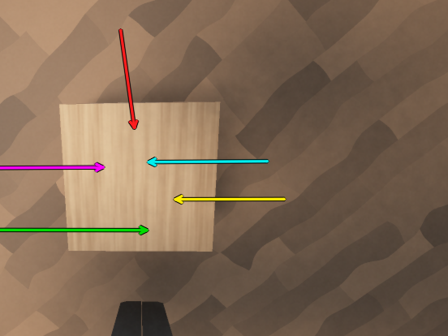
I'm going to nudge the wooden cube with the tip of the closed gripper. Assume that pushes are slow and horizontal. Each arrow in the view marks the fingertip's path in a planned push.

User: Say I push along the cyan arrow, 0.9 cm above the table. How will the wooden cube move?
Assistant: It slides along with almost no turn.
